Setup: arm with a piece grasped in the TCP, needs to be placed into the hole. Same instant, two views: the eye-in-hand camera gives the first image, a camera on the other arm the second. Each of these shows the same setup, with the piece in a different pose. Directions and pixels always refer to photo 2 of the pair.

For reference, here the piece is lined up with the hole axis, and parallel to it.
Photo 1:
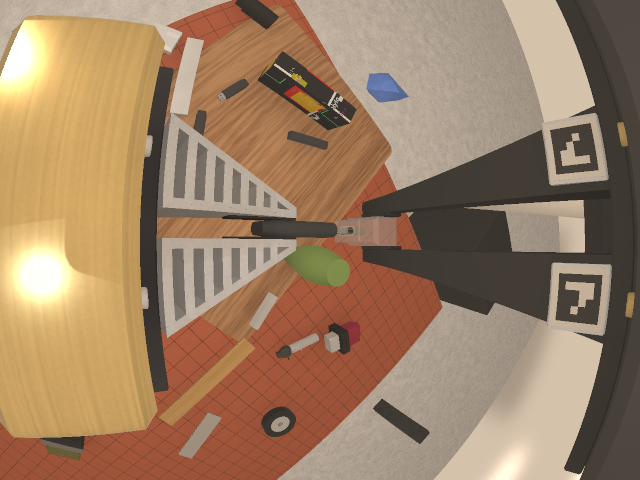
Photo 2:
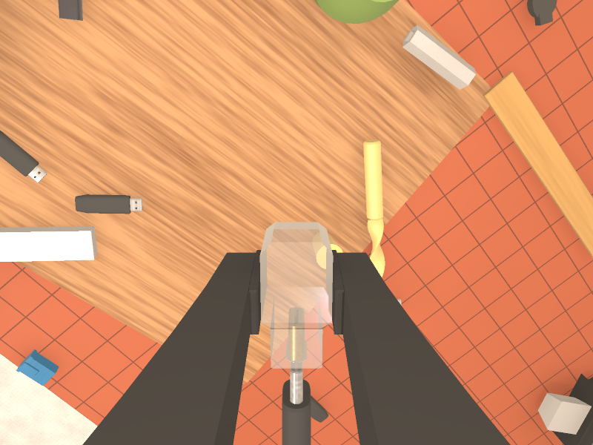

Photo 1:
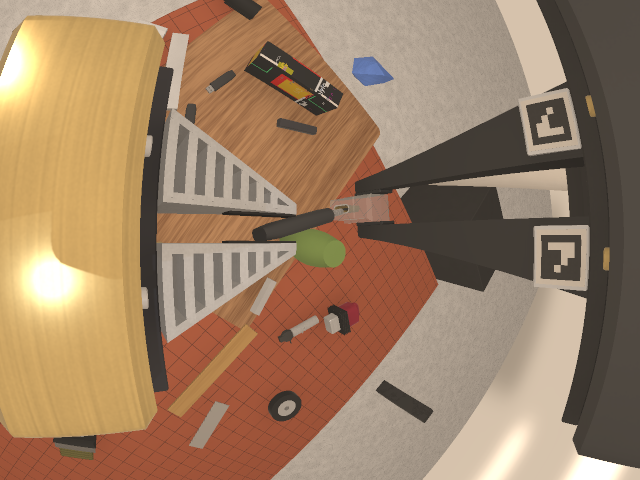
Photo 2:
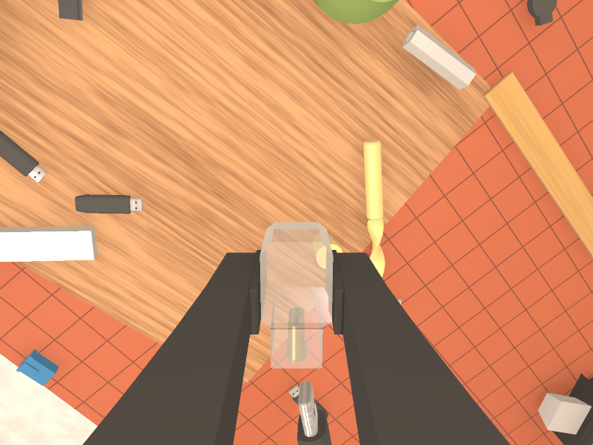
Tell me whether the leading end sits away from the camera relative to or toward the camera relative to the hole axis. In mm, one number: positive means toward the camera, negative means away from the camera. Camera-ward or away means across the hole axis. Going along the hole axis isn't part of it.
4.2
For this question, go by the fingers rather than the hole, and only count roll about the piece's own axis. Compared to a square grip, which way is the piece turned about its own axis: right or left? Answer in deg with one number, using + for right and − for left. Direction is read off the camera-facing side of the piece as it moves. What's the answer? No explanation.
-3
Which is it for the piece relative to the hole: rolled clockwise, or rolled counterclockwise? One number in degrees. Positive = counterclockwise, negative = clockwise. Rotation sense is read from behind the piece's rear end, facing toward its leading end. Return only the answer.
2
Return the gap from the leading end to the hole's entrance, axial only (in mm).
6.7

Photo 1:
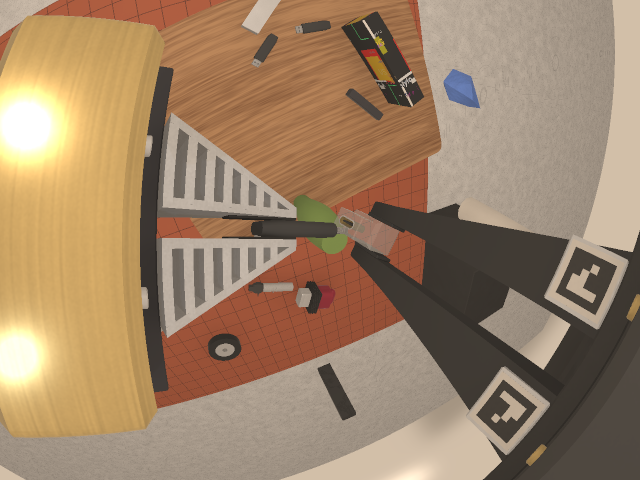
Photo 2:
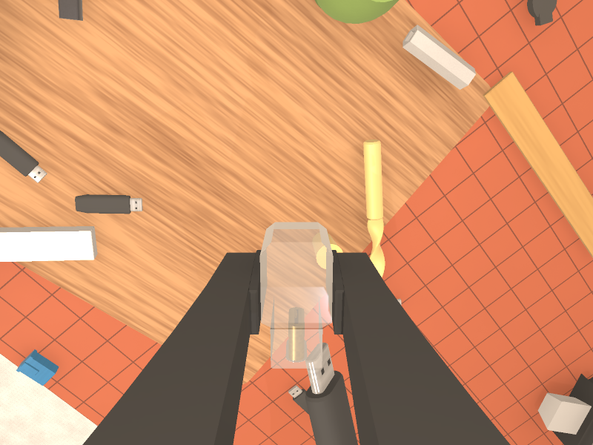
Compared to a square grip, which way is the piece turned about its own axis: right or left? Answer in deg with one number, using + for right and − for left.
0
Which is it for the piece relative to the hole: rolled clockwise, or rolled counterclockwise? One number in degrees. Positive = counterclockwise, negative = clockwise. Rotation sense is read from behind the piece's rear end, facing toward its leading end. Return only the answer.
23
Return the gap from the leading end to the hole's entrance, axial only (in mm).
0.4
